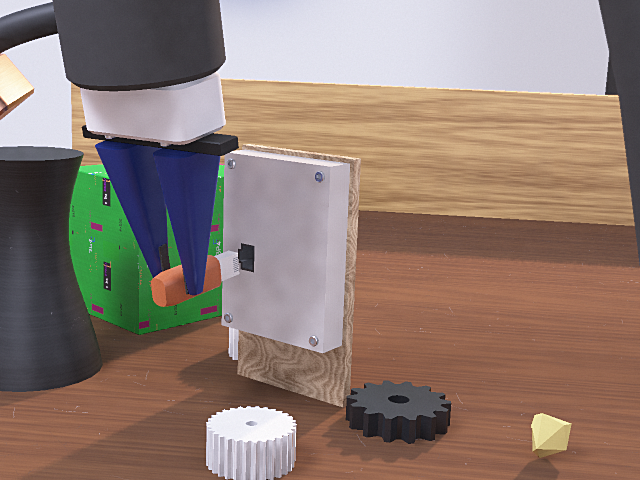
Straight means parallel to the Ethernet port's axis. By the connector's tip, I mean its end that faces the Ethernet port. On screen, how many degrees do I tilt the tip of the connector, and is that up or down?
6°, down

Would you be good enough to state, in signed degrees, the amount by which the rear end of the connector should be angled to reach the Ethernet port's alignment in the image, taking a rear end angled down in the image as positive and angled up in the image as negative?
-6°

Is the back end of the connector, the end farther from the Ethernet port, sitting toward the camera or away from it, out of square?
Away from it
